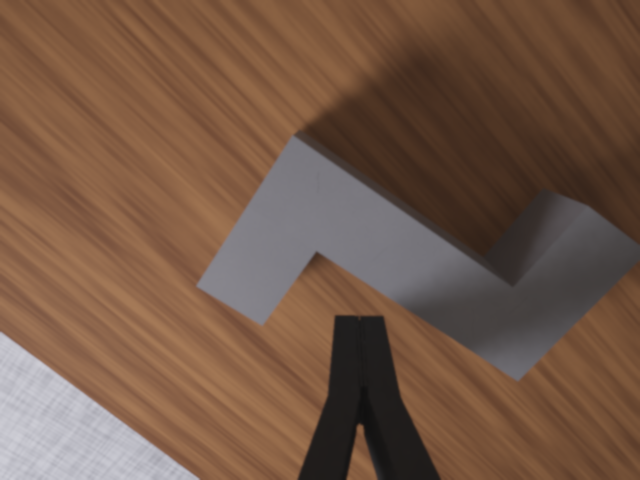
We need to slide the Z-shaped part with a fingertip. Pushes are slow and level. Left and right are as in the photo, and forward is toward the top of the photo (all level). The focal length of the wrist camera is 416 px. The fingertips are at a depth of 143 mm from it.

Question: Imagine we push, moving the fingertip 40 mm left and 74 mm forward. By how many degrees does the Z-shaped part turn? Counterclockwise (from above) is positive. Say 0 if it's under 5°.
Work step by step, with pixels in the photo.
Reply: The push goes from (357, 336) to (225, 113).
In the photo, it goes mostly up.
The center of mass is at (407, 254). Projected to the push's height, it's at (410, 259).
The push's line passes left of the center of mass.
Pushing up, left of the center of mass, turns it clockwise.
Answer: -39

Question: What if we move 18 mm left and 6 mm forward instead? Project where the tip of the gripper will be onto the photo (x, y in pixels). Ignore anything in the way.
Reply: (304, 321)
